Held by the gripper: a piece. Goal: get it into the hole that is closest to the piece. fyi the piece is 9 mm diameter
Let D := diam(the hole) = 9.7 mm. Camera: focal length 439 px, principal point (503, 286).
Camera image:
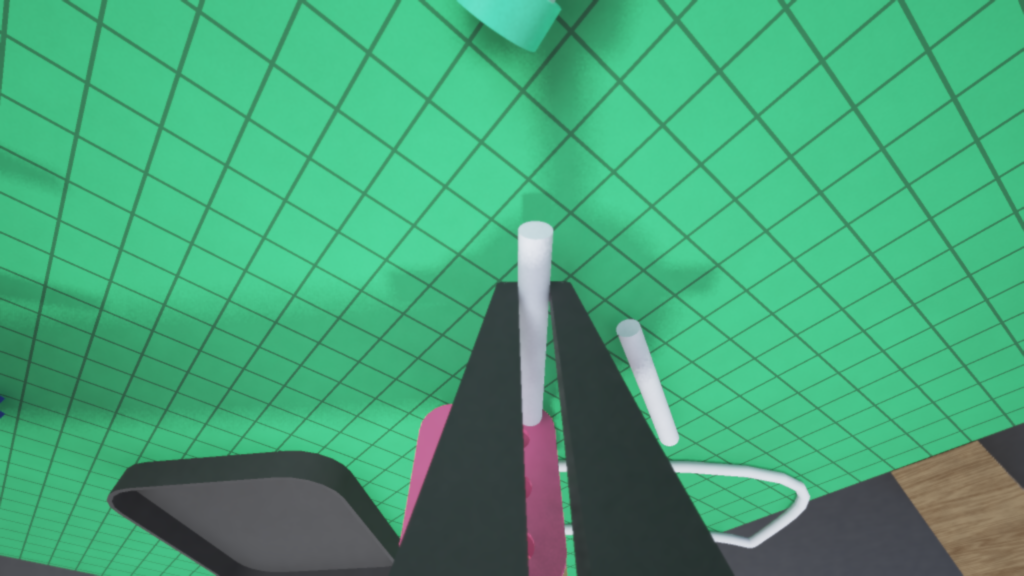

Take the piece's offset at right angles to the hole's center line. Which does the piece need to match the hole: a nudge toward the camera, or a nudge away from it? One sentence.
It needs a nudge toward the camera.
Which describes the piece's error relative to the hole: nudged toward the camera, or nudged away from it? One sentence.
It's nudged away from the camera.
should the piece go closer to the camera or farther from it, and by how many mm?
closer to the camera, 4.0 mm
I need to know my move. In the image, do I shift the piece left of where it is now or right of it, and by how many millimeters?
Left of it, 4.6 mm
